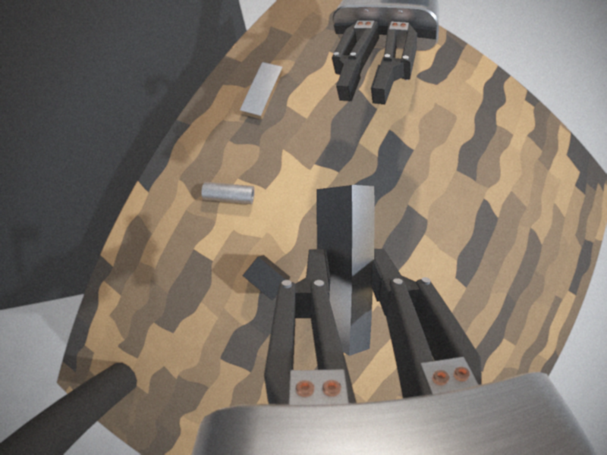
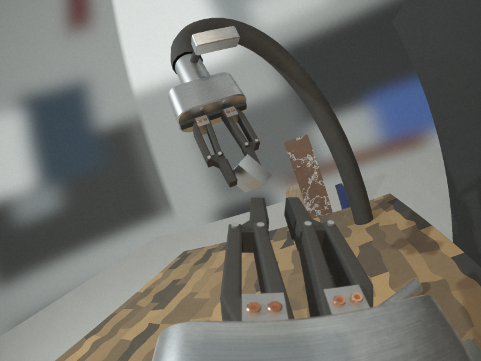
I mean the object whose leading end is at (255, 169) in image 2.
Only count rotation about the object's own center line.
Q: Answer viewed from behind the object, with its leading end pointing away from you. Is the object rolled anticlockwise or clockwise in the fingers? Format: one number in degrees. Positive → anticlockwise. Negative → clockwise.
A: -29
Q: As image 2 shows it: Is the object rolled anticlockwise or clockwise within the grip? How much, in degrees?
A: Anticlockwise, 29 degrees
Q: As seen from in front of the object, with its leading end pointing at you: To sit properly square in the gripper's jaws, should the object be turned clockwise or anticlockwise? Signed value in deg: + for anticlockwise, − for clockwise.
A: -29
